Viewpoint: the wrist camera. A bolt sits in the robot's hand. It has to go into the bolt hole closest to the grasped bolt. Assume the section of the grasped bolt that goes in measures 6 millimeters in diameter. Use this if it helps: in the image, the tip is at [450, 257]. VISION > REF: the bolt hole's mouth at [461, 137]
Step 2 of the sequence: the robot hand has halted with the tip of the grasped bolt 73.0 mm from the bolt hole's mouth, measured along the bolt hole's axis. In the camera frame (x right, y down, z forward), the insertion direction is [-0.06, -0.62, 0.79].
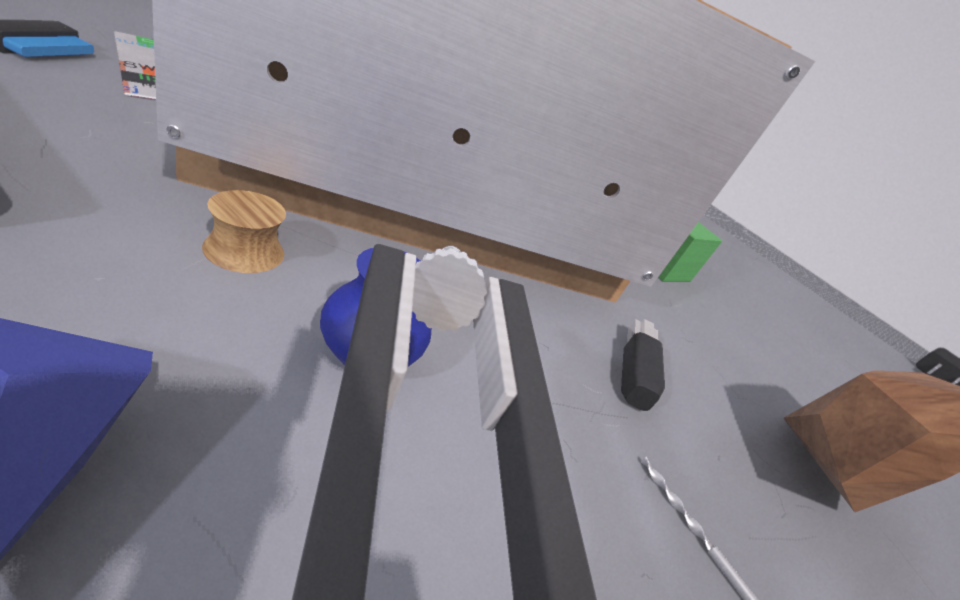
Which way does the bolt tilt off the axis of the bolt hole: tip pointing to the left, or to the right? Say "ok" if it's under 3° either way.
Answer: ok

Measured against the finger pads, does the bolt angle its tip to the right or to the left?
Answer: Right

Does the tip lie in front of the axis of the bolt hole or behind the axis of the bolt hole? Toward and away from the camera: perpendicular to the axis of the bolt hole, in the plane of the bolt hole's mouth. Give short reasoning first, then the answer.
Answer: Tip at [450, 257], bolt hole at [461, 137]
Gap along the axis ≈ 73.0 mm
Pushed straight in, it lands at [447, 149]
Its miss has a component of 11.9 px away from the viewer
Scale that way ≈ 2.73 px/mm
Offset = 11.9 / 2.73 = 4.4 mm
=> Behind

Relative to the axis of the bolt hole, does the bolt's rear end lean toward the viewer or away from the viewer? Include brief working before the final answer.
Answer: If it were straight, the bolt would be seen about 33° from end-on
It's seen about 12° from end-on
Its rear end leans 33 - 12 = 21° toward the viewer, so its tip points away from the viewer
=> Toward
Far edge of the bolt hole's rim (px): [461, 146]
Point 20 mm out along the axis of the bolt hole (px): [463, 157]
